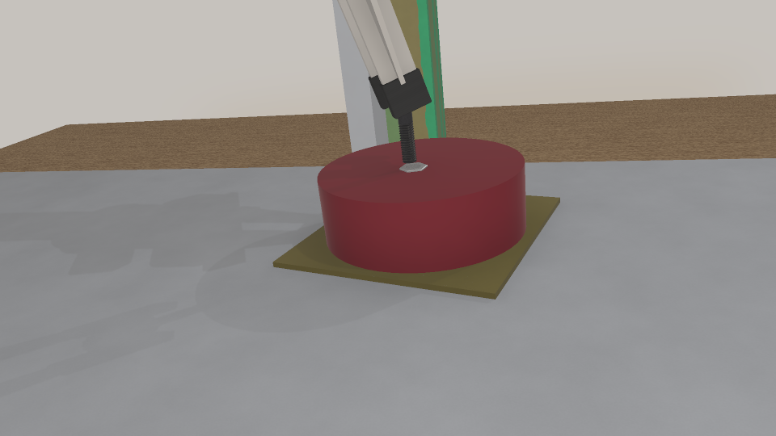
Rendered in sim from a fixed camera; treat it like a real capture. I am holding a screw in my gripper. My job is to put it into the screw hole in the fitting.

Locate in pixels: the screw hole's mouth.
(413, 166)

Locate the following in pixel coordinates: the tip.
(409, 161)

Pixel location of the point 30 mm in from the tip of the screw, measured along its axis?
(405, 117)

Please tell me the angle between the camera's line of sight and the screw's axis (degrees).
73°

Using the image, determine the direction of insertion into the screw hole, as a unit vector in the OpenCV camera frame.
[0.10, 0.92, 0.38]

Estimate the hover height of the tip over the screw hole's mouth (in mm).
4.0 mm

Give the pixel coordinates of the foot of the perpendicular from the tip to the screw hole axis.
(412, 160)

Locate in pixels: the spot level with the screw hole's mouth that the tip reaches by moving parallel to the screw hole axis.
(410, 166)

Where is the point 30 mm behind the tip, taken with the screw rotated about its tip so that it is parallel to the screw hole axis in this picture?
(405, 117)

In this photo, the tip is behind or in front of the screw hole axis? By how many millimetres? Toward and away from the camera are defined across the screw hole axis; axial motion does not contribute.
Can't tell exactly from this view: probably between 3.0 mm in front and 7.0 mm behind. A closer look or another angle would help.

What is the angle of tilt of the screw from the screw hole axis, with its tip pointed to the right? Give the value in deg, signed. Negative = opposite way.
1

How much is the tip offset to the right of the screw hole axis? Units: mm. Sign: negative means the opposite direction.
-2.1

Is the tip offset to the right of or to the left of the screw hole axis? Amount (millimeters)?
Left, 2.1 mm
